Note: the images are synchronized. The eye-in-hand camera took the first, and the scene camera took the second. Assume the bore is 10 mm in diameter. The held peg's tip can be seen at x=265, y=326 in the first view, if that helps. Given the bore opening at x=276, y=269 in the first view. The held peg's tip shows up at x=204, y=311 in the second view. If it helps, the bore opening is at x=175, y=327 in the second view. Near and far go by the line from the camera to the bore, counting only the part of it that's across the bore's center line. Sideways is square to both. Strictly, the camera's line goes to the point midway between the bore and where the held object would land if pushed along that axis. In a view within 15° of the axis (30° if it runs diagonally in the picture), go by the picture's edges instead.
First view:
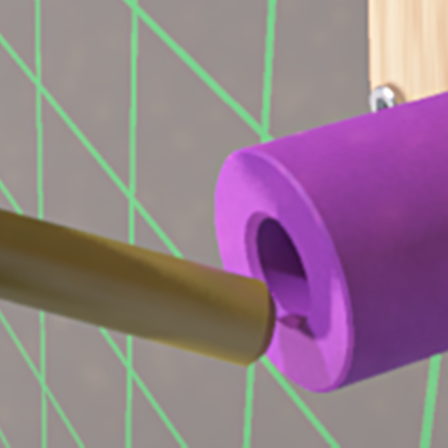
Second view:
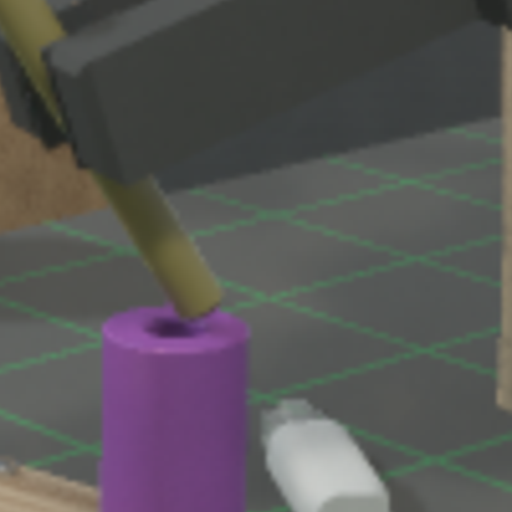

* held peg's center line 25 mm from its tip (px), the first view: x=18, y=258
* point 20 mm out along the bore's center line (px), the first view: x=94, y=326
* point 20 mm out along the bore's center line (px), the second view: x=177, y=210
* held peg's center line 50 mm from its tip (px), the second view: x=49, y=58
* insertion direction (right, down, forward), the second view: [0.00, 0.97, 0.24]
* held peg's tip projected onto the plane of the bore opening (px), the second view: x=204, y=328
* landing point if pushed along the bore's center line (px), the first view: x=292, y=317

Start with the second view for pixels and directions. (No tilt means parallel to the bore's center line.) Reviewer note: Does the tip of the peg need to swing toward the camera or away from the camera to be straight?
The tip needs to swing 4° toward the camera.

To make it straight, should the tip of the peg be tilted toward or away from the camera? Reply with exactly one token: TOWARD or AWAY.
TOWARD

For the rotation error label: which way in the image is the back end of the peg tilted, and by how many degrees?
Left, 31°

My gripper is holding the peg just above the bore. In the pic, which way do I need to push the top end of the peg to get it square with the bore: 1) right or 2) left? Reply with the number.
1

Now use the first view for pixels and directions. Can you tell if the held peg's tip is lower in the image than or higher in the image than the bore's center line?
lower

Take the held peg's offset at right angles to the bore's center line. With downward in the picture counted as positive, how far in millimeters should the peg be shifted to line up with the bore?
-4.7 mm
